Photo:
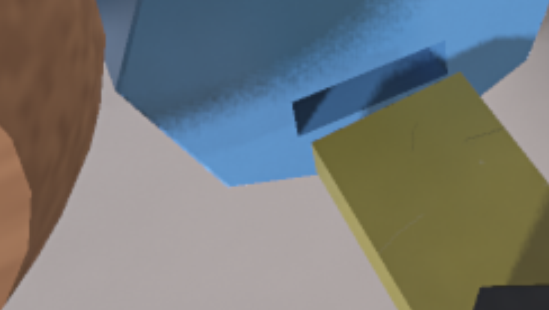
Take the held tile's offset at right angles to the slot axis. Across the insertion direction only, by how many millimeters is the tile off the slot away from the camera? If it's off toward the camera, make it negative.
-1.2 mm
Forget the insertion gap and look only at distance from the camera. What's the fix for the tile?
Move it away from the camera.
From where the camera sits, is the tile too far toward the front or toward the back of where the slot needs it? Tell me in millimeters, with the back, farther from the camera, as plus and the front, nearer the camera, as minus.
-1.2 mm
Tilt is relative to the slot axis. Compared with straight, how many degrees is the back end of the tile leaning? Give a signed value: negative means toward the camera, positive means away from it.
+3°
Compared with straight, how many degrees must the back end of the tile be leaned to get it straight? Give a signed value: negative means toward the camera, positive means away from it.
-3°
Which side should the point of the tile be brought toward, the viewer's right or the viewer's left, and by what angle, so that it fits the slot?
The viewer's right, 2°
